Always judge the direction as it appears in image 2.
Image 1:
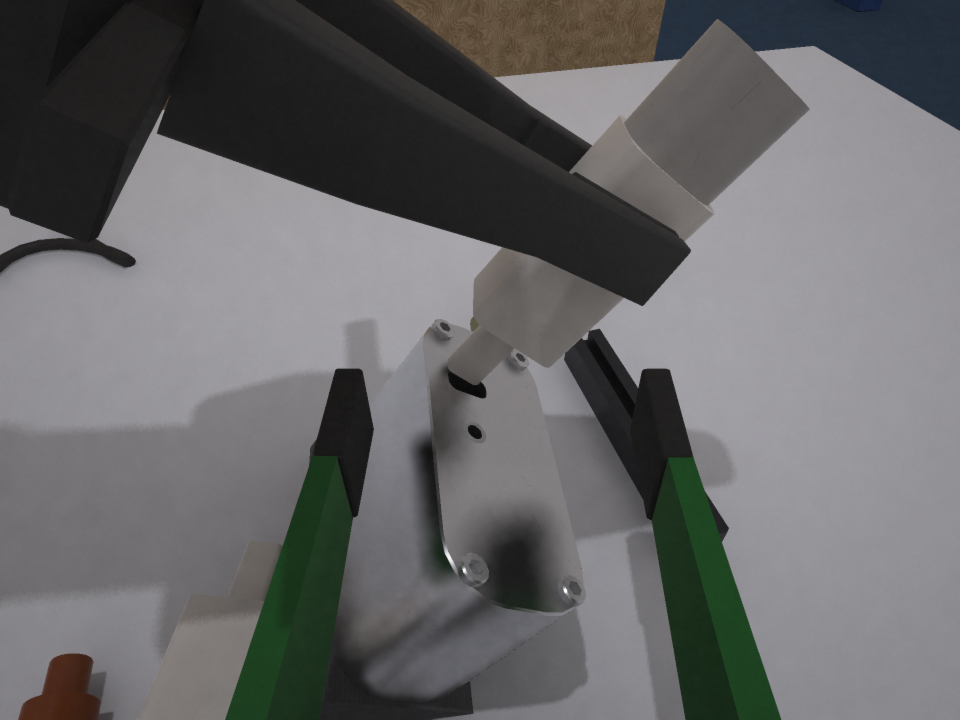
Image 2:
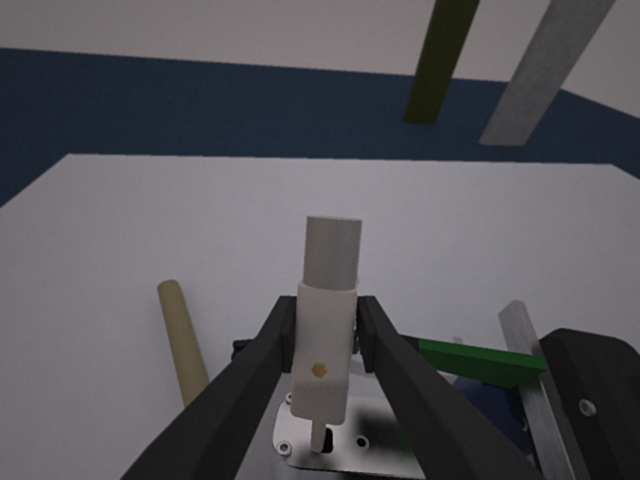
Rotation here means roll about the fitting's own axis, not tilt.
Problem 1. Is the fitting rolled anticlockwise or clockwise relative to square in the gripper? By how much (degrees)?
10.1° clockwise
